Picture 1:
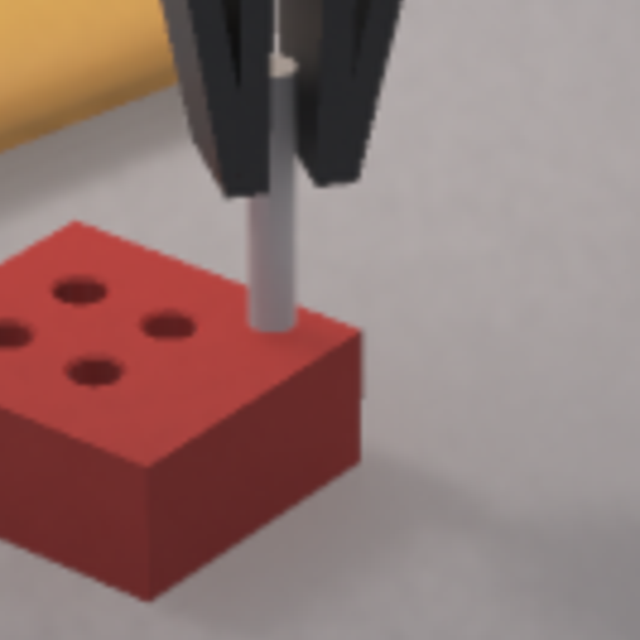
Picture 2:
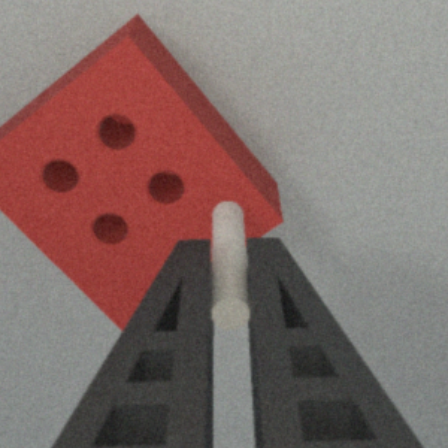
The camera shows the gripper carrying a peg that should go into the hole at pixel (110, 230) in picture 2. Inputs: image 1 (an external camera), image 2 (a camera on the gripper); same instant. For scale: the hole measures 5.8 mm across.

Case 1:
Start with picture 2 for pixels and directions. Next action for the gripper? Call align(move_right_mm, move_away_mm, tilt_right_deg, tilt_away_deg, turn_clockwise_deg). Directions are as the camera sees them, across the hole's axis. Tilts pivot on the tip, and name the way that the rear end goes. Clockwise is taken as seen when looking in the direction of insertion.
align(-19.1, 6.2, 0, 0, 0)
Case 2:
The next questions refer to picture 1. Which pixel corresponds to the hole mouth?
(95, 369)
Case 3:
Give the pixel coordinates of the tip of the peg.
(272, 321)
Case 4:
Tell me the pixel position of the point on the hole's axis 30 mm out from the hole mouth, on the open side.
(91, 112)
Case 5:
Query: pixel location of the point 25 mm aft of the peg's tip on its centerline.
(272, 109)
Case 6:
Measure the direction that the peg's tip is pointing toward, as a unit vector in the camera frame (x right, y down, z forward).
[0.00, 0.91, 0.42]
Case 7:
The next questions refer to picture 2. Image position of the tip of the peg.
(228, 215)
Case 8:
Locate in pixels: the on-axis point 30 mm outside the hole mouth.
(83, 331)
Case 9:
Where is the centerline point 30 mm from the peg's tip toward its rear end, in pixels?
(230, 314)
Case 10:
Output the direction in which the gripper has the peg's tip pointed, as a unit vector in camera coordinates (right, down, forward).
[-0.01, -0.45, 0.90]
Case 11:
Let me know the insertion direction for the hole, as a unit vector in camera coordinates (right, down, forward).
[-0.01, -0.45, 0.90]
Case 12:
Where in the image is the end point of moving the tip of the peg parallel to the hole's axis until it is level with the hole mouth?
(227, 211)
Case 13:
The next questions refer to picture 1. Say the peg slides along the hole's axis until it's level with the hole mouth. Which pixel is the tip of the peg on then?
(272, 331)
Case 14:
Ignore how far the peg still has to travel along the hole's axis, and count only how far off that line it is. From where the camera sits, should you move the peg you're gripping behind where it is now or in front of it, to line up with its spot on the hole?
In front
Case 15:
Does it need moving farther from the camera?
No.
